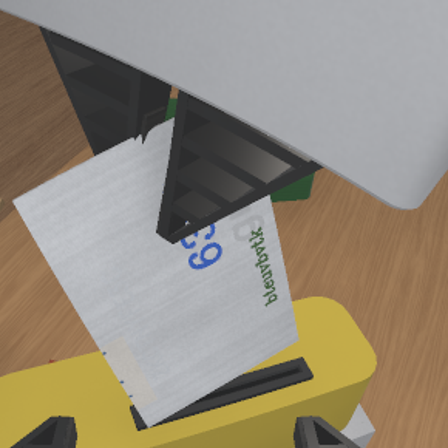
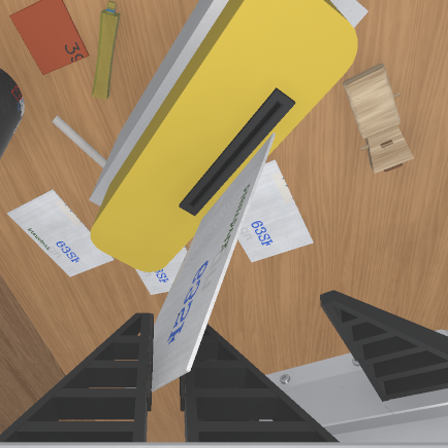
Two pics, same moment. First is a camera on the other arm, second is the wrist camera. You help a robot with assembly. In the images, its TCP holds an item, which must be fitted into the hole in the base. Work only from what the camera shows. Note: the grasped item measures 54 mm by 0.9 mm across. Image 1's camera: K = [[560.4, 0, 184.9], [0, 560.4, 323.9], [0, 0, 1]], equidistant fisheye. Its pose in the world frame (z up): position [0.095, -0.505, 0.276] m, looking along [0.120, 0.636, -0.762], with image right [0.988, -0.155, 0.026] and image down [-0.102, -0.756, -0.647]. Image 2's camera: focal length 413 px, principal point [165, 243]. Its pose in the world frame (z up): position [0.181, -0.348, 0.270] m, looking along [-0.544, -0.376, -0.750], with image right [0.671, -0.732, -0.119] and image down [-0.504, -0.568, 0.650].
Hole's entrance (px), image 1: [224, 391]
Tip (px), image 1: [224, 383]
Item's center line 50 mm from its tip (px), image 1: [179, 264]
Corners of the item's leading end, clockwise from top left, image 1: [151, 423], [293, 340], [295, 342], [152, 425]
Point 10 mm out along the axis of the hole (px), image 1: [227, 373]
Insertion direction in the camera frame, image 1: [-0.03, 0.65, 0.76]
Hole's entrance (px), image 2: [230, 160]
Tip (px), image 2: [233, 182]
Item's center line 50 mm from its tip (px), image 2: [190, 285]
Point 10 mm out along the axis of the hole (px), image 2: [230, 174]
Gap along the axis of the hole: 9.9 mm
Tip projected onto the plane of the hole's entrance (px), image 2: [233, 168]
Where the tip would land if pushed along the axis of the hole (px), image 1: [222, 400]
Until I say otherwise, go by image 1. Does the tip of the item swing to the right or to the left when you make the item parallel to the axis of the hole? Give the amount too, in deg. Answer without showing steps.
Left, 17 degrees
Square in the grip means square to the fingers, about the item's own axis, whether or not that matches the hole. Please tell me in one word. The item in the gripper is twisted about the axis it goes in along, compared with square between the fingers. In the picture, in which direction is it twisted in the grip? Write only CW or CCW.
CW
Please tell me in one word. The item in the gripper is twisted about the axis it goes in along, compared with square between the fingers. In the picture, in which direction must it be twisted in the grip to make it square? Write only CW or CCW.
CCW
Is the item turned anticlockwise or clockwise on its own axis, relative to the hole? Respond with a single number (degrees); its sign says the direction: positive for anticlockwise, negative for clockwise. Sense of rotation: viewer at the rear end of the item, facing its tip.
7
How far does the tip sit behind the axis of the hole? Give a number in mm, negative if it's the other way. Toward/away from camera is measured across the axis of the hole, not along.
-3.7
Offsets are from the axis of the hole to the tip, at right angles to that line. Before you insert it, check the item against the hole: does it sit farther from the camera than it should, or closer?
Closer
